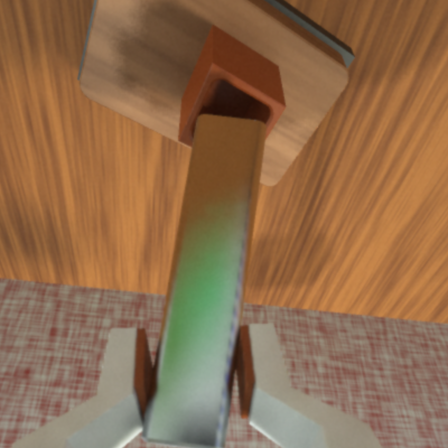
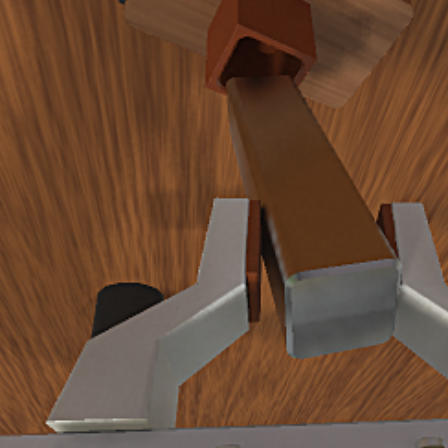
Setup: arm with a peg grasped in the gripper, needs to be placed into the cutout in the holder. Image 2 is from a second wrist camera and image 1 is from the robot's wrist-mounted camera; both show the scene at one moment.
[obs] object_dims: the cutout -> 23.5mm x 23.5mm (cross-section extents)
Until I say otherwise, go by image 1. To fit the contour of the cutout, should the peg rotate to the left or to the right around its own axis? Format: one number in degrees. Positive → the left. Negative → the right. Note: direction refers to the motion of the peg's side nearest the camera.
-26

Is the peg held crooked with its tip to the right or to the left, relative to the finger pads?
Right

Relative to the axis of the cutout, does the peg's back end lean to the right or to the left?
Left

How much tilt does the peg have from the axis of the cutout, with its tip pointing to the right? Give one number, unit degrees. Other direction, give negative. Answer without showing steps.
9

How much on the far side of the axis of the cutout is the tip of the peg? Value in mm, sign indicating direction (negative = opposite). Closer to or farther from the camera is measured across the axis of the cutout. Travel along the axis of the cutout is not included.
-2.1

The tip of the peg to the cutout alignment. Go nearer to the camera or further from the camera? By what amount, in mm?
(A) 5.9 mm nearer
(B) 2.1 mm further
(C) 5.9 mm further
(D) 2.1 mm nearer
B

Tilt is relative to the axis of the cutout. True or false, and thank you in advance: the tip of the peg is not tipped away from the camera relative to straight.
True
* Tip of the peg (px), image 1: (231, 141)
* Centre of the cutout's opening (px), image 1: (230, 124)
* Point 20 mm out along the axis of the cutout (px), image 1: (231, 155)
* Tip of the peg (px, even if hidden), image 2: (261, 108)
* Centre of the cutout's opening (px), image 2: (260, 74)
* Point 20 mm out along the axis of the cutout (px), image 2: (262, 114)
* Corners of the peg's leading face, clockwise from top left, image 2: (227, 79), (291, 76), (292, 134), (233, 138)
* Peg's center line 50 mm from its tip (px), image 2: (290, 178)
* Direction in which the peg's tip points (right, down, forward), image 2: [-0.29, -0.58, 0.76]
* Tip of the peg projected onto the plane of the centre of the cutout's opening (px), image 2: (260, 79)
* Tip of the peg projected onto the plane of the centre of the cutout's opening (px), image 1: (230, 118)

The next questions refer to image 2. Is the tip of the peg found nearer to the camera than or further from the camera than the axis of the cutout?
Further

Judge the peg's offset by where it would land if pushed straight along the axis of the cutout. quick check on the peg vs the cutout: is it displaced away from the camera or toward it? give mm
away from the camera, 2.1 mm
